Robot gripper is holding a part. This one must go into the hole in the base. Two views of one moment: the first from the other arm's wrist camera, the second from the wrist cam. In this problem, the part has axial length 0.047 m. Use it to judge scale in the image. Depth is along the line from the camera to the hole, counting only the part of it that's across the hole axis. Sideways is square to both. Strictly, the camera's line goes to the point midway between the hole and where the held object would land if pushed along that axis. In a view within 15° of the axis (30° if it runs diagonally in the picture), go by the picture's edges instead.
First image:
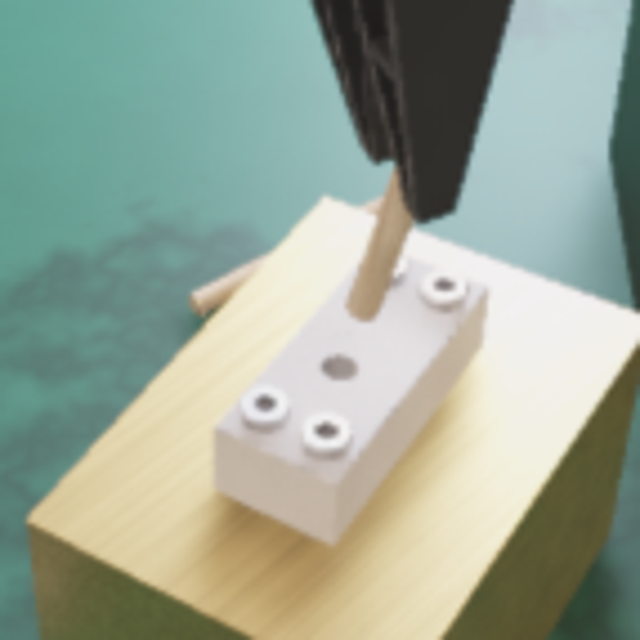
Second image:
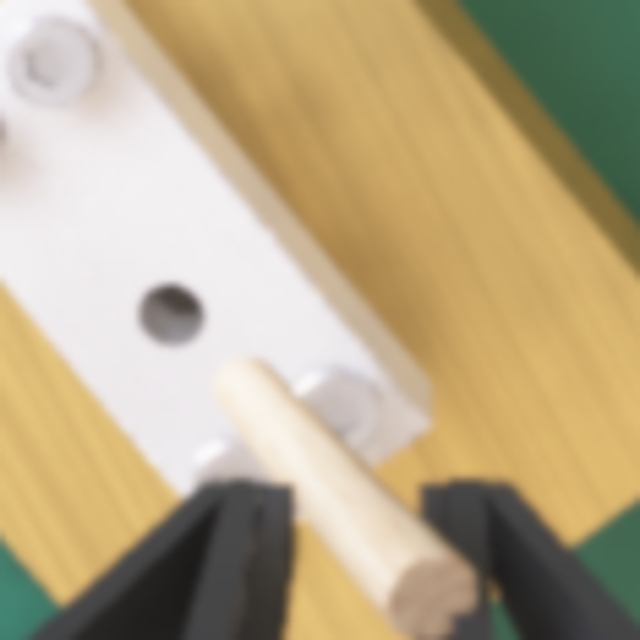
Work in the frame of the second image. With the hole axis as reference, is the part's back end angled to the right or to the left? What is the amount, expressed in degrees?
Right, 12°

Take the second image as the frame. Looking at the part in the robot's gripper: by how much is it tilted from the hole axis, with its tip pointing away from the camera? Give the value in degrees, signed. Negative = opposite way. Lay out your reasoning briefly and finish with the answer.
Tip at (246, 387)
30 mm back along its center line: (347, 503)
If it were straight, that would be at (197, 547)
The difference has a component of 85.5 px nearer to the camera
At about 17.66 px/mm, that's 85.5 / 17.66 = 4.8 mm
Its back end leans asin(4.8 / 30) = 9° that way, so its tip points further from the camera
Answer: 9

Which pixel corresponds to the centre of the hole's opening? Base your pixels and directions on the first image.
(339, 367)

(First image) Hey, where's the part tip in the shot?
(362, 309)

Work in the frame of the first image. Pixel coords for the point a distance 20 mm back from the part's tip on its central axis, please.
(398, 210)

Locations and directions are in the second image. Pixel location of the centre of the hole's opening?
(171, 315)

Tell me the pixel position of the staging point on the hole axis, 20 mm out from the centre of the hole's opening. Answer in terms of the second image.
(133, 391)

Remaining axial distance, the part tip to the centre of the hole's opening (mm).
16.6 mm

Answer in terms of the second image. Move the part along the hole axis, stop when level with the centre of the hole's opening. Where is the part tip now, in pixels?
(266, 324)

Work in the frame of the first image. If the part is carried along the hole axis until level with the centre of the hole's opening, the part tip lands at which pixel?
(356, 403)

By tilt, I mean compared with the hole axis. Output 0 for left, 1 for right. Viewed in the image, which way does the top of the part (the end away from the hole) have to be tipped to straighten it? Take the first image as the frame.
0

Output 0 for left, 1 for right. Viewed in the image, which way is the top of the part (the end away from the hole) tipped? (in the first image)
1

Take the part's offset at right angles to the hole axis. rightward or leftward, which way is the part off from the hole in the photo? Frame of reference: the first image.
rightward

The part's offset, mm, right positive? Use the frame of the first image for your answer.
2.5 mm
